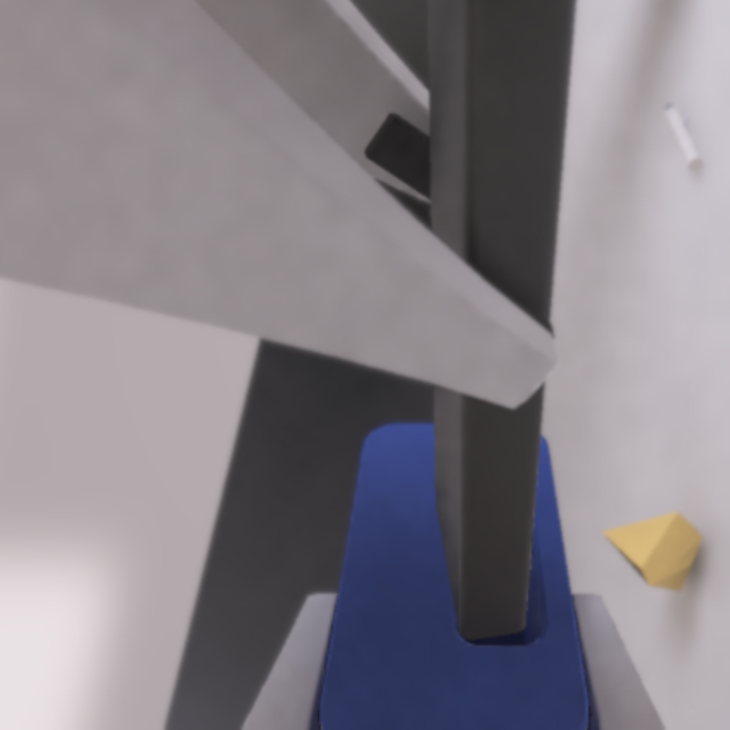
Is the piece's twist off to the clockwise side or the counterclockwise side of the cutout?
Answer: counterclockwise
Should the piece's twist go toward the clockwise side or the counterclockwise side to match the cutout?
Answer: clockwise
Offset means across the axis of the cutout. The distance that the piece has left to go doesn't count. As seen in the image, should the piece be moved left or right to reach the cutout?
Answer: Right
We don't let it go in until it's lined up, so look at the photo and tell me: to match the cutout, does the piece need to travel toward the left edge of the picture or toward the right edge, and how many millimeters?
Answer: Toward the right edge, 2.5 mm
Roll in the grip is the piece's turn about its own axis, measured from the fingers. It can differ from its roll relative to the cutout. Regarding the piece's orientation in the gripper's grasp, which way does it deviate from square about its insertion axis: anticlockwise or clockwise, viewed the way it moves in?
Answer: Anticlockwise
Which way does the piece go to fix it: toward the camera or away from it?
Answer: Away from the camera, 6.1 mm.
